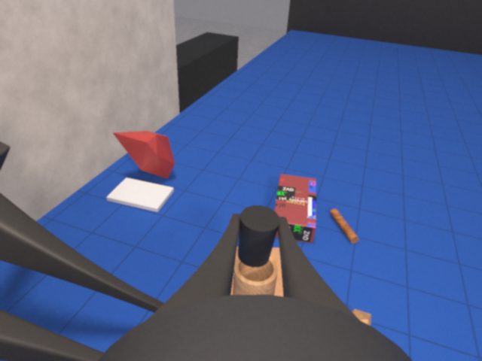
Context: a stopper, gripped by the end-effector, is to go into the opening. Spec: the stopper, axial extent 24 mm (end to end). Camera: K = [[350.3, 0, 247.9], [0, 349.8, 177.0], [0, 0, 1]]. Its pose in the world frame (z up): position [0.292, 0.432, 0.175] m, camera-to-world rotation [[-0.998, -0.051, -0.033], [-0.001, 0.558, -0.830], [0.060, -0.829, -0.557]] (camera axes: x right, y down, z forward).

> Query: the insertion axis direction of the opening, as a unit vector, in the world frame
[0.00, 0.00, -1.00]
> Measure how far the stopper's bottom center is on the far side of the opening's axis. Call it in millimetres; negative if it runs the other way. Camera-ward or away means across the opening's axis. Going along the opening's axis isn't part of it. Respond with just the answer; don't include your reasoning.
0
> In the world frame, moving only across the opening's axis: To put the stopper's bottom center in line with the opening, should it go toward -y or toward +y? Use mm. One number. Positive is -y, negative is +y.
0
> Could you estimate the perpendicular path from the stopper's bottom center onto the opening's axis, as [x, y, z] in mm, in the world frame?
[-1.9, -0.2, 0.0]
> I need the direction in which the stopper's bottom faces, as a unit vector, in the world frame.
[0.06, 0.00, -1.00]
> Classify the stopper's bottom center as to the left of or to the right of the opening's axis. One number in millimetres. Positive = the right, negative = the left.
-2
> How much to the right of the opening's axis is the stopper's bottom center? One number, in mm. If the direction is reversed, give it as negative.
-2
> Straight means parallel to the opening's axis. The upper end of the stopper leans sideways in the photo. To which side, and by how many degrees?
Right, 3°
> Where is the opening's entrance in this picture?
(256, 267)
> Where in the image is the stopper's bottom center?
(253, 255)
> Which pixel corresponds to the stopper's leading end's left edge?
(237, 252)
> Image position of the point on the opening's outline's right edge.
(273, 269)
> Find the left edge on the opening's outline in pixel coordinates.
(238, 265)
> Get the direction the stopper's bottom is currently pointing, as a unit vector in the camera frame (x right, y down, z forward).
[-0.12, 0.82, 0.56]
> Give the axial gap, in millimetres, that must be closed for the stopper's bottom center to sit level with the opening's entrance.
9 mm
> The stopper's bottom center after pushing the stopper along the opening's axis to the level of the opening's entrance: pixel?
(252, 267)
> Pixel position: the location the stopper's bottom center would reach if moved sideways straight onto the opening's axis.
(257, 254)
